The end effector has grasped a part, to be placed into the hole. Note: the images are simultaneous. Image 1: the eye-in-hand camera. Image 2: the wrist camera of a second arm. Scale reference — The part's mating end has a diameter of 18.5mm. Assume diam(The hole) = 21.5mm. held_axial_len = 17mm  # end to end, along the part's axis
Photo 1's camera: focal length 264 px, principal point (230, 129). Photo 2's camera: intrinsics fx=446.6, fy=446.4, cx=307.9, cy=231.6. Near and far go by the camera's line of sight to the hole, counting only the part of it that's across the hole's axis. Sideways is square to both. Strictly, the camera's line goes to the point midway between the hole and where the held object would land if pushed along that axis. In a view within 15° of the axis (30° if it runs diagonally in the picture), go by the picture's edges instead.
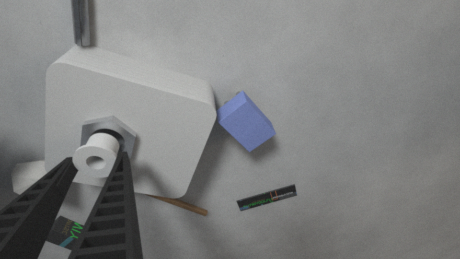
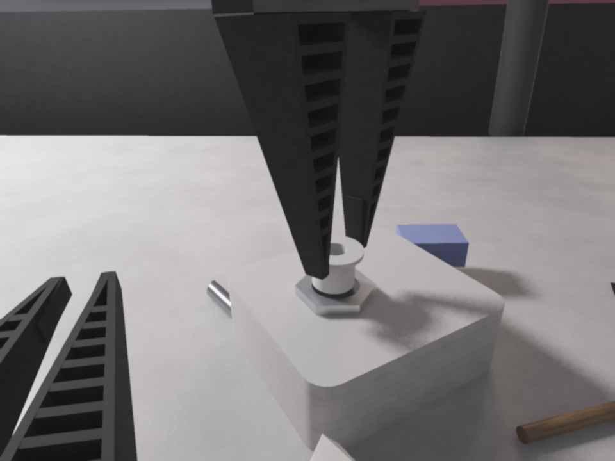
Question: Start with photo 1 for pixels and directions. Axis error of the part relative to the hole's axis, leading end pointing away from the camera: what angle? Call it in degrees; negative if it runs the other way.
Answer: -2.0
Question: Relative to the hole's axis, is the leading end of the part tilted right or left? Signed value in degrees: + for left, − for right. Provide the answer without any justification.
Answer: 0.7
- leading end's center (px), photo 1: (103, 144)
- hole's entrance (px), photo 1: (107, 142)
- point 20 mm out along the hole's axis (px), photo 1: (98, 163)
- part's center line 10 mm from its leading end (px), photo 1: (99, 155)
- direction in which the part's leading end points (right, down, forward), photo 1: [-0.10, -0.59, 0.80]
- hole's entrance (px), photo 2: (335, 284)
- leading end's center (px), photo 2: (333, 281)
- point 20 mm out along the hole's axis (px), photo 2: (336, 245)
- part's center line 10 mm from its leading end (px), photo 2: (334, 262)
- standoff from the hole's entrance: 2.5 mm
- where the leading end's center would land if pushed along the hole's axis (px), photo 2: (333, 286)
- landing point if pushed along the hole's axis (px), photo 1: (105, 142)
